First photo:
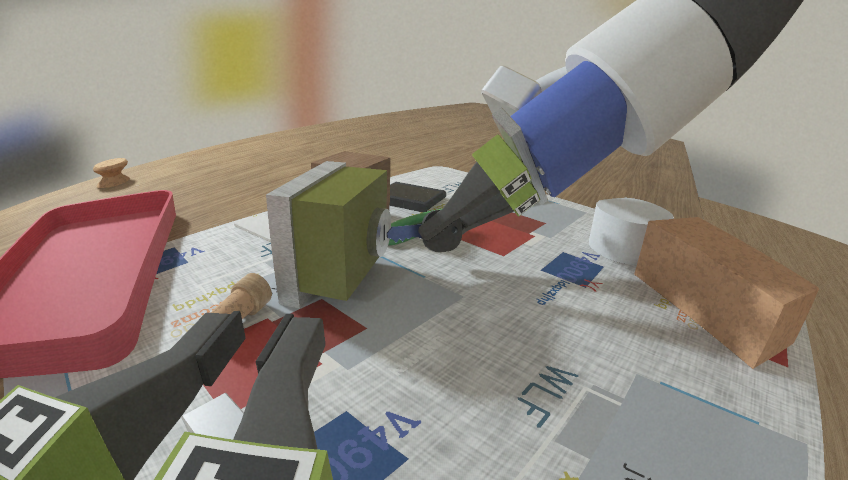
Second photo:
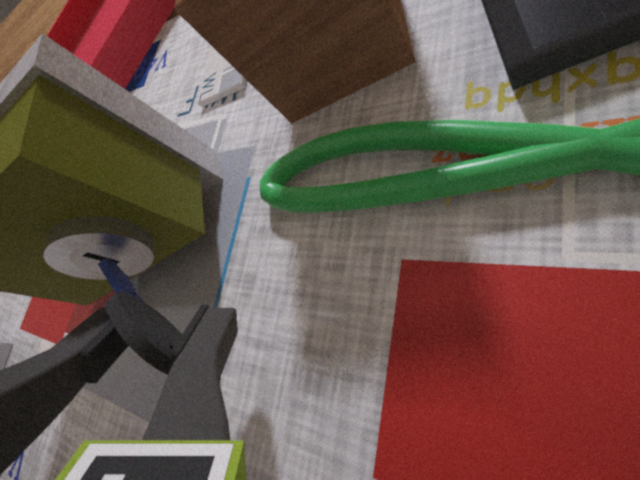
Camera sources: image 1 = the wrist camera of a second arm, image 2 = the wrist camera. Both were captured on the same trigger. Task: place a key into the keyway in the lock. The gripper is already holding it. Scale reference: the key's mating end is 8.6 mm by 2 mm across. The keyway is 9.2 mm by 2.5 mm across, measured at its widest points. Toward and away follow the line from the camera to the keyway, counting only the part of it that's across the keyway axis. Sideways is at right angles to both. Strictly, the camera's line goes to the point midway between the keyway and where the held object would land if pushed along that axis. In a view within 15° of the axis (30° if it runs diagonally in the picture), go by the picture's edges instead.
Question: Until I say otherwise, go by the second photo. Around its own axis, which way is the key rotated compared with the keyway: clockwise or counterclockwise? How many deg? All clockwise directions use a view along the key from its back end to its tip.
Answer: 19° clockwise
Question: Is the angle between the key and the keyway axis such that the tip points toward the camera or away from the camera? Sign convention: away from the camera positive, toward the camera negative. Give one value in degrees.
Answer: 30
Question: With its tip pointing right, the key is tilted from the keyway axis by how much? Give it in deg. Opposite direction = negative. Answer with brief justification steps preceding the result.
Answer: Tip at (109, 263)
30 mm back along its center line: (154, 331)
If it were straight, that would be at (101, 378)
The difference has a component of 46.6 px right
At about 5.01 px/mm, that's 46.6 / 5.01 = 9.3 mm
Its back end leans asin(9.3 / 30) = 18° that way, so its tip points left
Final answer: -18
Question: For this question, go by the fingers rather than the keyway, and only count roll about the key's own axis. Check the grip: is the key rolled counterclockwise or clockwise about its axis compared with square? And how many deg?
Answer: 24° counterclockwise
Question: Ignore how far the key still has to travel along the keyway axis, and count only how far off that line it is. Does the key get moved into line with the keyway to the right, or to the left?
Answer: left
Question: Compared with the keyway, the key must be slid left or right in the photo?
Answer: Left
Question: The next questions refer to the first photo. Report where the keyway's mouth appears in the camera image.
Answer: (384, 232)
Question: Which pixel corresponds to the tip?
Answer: (387, 235)
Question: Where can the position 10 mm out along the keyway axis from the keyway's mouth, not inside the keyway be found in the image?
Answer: (402, 235)
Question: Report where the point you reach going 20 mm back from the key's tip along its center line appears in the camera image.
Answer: (422, 232)
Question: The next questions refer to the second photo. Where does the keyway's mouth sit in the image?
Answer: (102, 258)
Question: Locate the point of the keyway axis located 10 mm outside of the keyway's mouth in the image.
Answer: (99, 292)
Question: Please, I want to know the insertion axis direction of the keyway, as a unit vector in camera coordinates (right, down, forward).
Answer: [-0.22, -0.85, 0.48]
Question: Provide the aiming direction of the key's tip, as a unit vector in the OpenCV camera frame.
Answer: [-0.67, -0.46, 0.58]
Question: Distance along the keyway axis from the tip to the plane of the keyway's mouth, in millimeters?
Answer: 1.5 mm
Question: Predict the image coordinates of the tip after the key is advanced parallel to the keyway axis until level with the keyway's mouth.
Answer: (109, 258)
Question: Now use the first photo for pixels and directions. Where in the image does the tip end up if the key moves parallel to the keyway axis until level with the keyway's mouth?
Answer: (384, 235)
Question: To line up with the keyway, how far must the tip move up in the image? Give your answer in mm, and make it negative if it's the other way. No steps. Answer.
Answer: 1.1
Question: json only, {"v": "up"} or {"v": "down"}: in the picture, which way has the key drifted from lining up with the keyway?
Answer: {"v": "down"}
